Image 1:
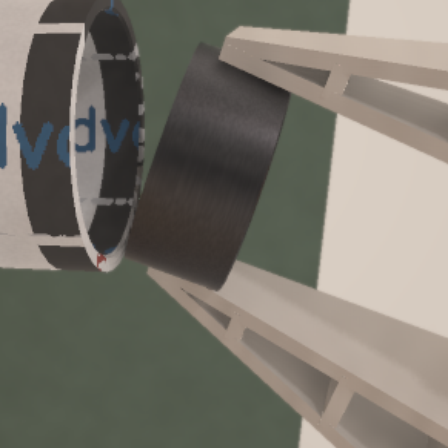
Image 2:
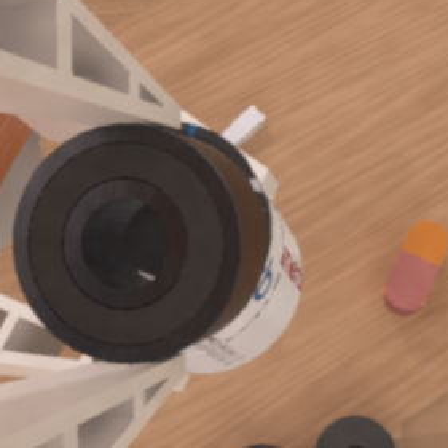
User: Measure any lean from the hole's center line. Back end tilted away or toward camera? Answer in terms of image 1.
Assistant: away

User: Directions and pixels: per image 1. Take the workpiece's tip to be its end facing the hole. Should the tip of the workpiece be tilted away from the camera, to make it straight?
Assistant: Yes

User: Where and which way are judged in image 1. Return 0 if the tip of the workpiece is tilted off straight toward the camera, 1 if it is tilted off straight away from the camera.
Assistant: 0

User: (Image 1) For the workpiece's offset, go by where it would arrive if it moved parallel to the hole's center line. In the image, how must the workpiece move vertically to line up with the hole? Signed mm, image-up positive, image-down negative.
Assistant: +3 mm

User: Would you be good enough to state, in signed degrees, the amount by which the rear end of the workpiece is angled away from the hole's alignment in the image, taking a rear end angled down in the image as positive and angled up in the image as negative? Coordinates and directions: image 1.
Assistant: +18.8°

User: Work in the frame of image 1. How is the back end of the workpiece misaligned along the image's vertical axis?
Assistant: Tilted down

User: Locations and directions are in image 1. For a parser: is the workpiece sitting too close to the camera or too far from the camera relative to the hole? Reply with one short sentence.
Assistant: It is too far from the camera.

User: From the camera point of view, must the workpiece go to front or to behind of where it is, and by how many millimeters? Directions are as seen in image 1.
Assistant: To front, 8 mm

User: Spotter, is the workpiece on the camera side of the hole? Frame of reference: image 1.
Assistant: No
